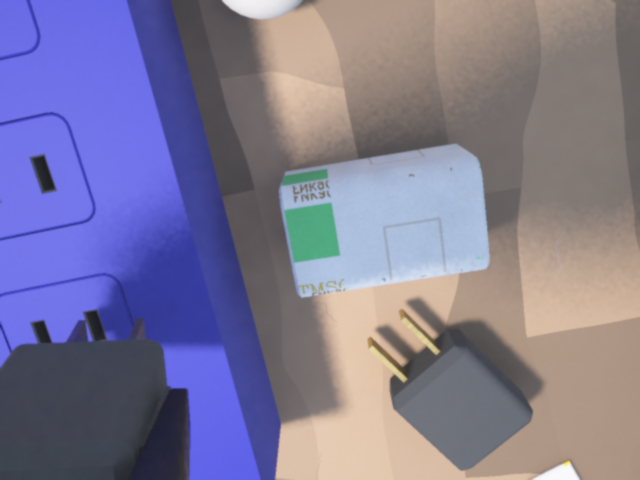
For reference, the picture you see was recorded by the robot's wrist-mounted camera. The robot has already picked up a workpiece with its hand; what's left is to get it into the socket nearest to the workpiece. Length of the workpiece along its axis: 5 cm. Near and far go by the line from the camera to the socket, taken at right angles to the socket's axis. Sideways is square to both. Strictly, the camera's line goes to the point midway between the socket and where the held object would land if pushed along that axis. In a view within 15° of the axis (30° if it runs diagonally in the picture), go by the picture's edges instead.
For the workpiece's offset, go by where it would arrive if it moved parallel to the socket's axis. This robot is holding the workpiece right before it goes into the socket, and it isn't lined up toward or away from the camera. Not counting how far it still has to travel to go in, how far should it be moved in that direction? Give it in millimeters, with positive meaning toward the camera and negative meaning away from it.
-9.3 mm

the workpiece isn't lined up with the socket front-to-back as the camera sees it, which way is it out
forward, toward the camera

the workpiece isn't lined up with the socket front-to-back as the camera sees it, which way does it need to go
back, away from the camera

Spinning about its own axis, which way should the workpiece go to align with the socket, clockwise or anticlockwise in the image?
It should go anticlockwise.

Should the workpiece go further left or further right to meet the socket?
left

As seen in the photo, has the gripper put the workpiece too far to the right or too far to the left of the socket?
It has put it too far to the right.

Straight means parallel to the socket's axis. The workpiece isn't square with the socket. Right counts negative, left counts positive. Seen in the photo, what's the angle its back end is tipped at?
-6.7°
